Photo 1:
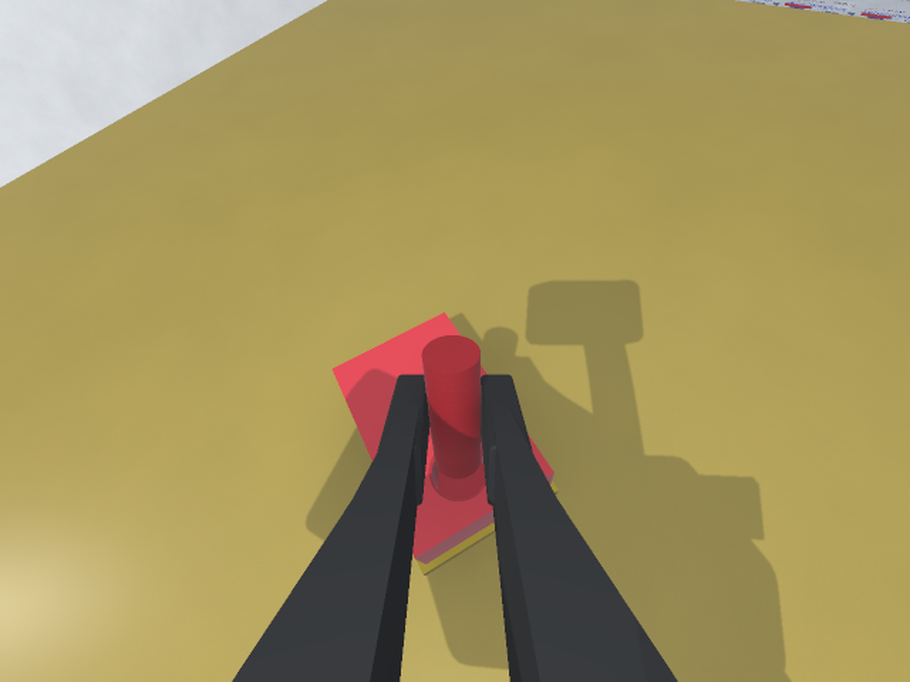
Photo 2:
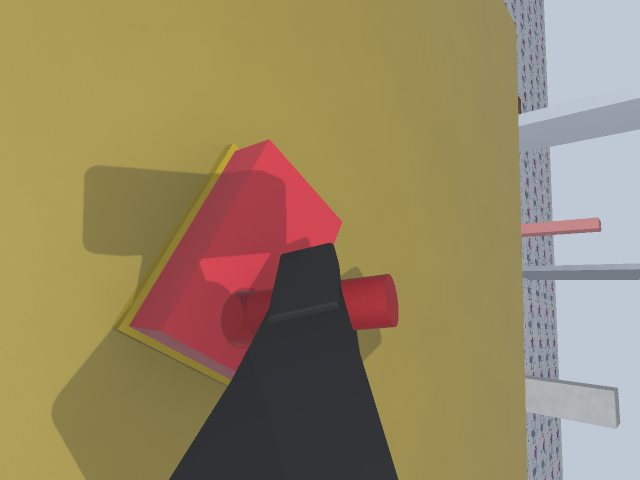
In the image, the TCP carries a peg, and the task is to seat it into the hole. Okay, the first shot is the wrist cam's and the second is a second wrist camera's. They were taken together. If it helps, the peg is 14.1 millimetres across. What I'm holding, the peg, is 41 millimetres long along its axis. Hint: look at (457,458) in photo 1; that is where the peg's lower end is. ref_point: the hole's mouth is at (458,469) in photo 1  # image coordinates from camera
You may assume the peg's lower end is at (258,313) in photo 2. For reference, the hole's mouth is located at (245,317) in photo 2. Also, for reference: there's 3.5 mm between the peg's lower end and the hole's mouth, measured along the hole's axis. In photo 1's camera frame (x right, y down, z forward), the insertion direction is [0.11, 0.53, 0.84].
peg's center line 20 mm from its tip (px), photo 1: (455,412)
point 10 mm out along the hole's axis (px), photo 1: (455,460)
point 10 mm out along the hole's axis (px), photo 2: (267,319)
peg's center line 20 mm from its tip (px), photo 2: (319,307)
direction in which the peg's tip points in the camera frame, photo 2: [-0.92, 0.16, 0.37]
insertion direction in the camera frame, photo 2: [-0.76, 0.07, 0.65]
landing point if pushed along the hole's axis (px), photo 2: (251,313)
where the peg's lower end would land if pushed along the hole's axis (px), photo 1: (459,461)

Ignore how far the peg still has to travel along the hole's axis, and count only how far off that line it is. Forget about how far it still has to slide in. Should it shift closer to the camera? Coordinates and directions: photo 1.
Yes

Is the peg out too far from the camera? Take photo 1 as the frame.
Yes

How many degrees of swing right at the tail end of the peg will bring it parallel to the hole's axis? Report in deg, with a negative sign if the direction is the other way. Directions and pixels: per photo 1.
-9

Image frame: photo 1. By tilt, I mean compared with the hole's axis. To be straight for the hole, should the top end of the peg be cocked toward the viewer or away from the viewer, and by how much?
Toward the viewer, 17°

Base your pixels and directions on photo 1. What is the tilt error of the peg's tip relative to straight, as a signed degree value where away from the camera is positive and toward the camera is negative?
-17°

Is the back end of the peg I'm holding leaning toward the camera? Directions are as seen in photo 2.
No.

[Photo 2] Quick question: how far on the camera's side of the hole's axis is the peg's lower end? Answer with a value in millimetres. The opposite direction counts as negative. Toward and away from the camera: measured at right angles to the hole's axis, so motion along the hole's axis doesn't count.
-2.0
